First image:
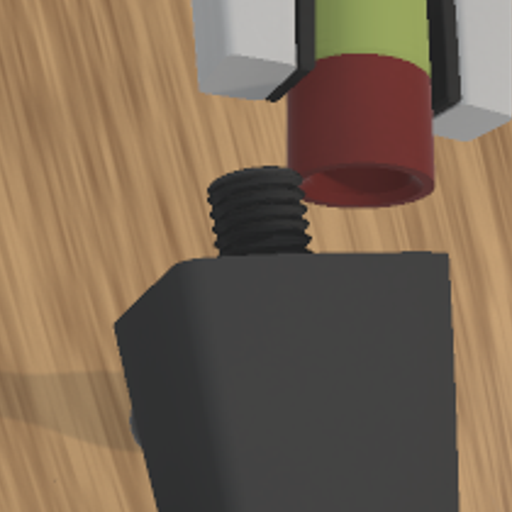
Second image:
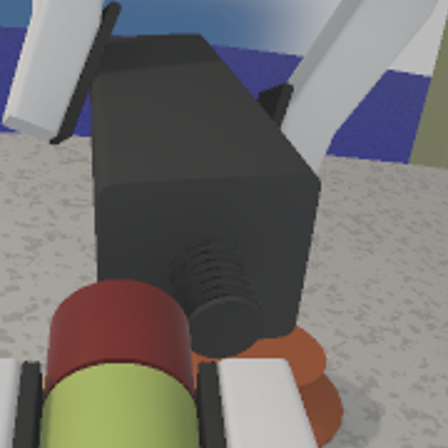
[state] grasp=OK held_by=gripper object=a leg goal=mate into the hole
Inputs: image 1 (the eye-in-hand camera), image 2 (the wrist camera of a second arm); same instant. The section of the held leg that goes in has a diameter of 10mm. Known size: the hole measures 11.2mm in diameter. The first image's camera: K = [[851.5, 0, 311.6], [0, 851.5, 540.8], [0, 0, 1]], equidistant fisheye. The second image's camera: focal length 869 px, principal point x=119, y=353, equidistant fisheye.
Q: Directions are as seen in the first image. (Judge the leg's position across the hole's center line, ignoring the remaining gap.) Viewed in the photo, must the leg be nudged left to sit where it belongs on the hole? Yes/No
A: No

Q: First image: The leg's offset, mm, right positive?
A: -11.1 mm

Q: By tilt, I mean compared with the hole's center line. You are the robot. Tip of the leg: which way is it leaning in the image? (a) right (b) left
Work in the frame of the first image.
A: b

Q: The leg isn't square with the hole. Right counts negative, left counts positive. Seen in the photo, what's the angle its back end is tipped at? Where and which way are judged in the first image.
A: -8°

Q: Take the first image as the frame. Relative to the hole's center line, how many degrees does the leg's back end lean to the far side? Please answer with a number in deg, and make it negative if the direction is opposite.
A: 1

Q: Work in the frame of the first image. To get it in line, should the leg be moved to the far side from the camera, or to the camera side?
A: To the far side from the camera, 5.1 mm.

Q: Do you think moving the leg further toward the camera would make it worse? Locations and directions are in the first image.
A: Yes
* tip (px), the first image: x=254, y=181
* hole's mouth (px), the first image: x=361, y=187
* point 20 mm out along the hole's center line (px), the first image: x=364, y=369
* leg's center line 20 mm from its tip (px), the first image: x=281, y=372
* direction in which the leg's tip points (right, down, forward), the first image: [-0.14, -0.98, -0.10]
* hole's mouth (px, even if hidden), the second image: x=119, y=335
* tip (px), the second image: x=225, y=330
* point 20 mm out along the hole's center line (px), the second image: x=119, y=234
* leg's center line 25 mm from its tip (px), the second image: x=185, y=205
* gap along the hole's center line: 0.10 cm
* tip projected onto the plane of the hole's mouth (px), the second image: x=226, y=336
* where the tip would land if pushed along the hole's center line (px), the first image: x=254, y=172
